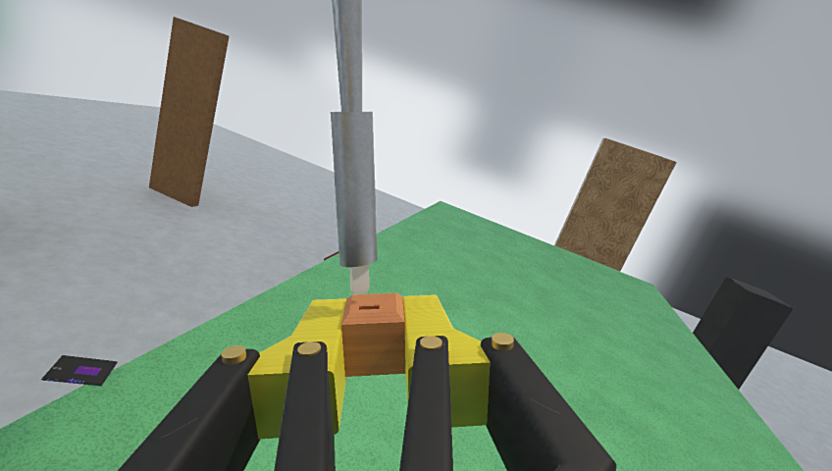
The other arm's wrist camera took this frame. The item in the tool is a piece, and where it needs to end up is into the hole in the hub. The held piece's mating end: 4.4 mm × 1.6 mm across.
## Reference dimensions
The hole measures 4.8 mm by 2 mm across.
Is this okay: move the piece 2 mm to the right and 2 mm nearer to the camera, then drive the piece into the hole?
No. Roll the piece 29° clockwise, as seen from its rear end. Then make that move, and slide it straight in.

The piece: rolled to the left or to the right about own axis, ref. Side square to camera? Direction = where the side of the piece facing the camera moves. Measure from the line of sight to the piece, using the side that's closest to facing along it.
Right

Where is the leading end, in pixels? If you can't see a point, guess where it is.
[360, 293]

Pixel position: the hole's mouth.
[368, 307]

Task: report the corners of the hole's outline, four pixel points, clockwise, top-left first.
[358, 305], [378, 304], [378, 308], [358, 309]

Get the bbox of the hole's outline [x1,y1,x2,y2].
[358, 304, 378, 309]

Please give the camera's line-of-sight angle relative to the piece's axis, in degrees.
65°

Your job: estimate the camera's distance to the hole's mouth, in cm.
10.4 cm

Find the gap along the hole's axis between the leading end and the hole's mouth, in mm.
3 mm

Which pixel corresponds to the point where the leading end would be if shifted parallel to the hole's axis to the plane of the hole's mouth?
[360, 303]

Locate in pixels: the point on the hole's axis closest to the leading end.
[368, 296]

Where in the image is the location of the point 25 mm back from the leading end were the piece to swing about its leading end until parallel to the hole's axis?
[354, 193]
